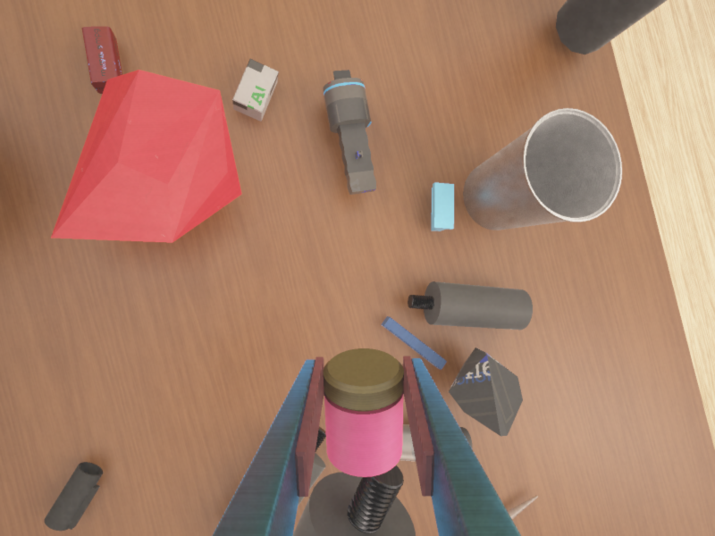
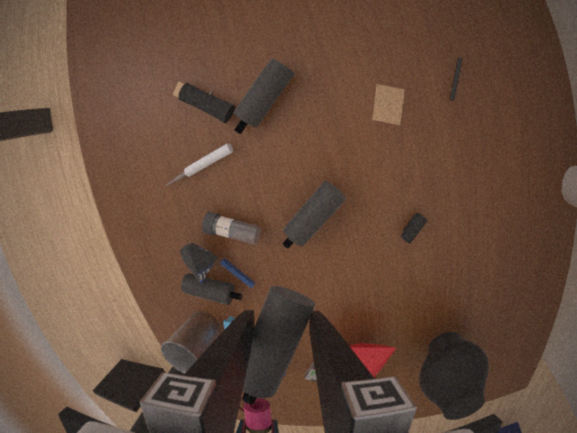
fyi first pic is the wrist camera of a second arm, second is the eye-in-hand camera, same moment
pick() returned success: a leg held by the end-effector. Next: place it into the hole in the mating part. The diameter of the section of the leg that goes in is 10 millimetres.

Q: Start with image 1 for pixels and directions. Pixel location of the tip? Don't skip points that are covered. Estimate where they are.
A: (386, 471)

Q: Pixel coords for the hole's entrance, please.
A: (364, 447)

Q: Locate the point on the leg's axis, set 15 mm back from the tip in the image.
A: (365, 514)

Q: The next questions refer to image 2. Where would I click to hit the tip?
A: (248, 400)

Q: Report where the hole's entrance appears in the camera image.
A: (256, 405)

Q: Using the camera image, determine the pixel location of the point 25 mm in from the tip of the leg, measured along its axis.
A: (259, 374)

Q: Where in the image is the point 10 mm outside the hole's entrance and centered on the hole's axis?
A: (256, 394)

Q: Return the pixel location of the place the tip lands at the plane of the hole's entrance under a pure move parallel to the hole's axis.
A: (248, 406)

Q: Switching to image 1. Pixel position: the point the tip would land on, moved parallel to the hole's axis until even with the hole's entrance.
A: (387, 452)

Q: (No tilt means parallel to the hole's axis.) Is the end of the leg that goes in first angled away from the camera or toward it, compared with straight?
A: away

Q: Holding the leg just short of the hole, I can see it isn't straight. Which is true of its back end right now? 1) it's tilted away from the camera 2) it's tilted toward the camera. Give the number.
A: 2

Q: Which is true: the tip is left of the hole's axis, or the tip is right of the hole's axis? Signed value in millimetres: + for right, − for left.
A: 6

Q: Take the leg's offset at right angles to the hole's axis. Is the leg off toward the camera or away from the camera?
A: toward the camera

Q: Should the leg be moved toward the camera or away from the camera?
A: away from the camera

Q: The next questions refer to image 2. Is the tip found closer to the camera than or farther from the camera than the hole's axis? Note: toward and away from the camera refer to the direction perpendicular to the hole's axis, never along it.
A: closer

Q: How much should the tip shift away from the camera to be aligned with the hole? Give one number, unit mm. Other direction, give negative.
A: 1
